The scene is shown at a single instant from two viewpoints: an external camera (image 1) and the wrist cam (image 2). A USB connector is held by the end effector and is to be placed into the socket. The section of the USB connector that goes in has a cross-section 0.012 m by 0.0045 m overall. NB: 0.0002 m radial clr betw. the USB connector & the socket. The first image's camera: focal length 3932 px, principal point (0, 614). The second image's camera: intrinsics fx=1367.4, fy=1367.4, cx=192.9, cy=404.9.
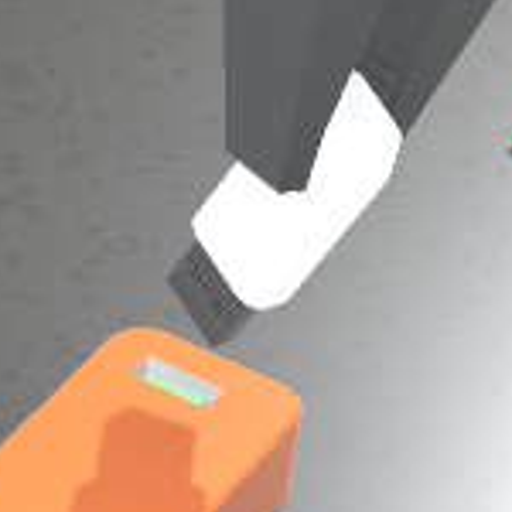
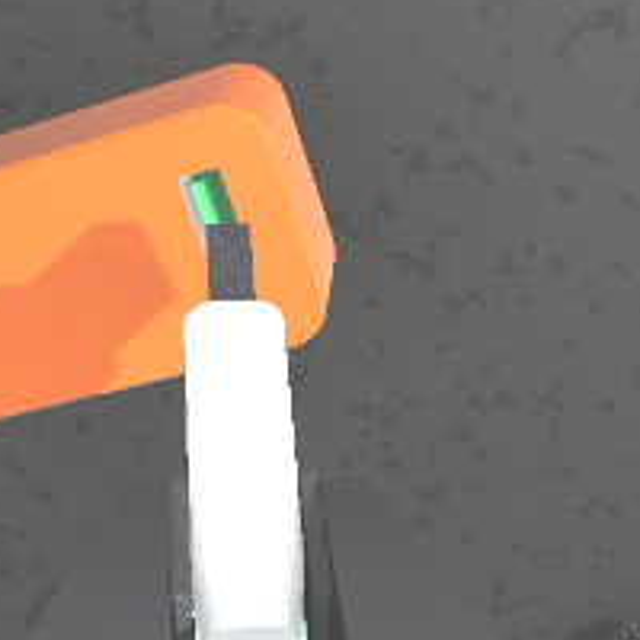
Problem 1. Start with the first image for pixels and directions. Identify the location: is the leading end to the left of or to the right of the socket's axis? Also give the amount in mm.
2 mm right
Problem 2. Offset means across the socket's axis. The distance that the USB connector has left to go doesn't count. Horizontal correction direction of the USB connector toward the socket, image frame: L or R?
L
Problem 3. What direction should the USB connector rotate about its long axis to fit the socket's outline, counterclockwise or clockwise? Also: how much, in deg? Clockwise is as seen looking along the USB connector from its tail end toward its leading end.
19.3 degrees counterclockwise
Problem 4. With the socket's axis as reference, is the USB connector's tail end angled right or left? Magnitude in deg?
22.5 degrees right
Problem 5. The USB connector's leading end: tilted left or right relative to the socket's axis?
Left
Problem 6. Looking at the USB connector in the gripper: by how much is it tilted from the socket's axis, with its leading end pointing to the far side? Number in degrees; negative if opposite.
9.4
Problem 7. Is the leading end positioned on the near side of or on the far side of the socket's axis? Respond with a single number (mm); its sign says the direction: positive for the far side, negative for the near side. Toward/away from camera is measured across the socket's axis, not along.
2
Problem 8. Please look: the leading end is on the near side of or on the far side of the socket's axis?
Far side
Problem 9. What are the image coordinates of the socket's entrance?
(177, 381)
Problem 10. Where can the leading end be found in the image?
(199, 310)
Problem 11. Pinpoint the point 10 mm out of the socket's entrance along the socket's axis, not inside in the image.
(184, 325)
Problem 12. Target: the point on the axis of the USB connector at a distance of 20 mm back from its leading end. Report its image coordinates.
(267, 225)
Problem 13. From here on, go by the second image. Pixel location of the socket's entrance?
(216, 223)
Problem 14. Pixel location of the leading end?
(228, 262)
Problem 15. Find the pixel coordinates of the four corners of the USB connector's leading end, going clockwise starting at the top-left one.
(205, 222), (250, 220), (250, 300), (208, 302)
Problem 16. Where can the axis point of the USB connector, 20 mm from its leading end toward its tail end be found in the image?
(237, 417)
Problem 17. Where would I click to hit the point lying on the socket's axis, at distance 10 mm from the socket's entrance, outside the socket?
(202, 261)
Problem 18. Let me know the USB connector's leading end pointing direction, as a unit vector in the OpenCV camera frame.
[-0.03, -0.80, 0.60]
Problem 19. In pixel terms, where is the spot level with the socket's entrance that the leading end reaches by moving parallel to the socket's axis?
(241, 220)
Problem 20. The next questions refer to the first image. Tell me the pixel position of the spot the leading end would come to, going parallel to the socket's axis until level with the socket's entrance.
(191, 372)
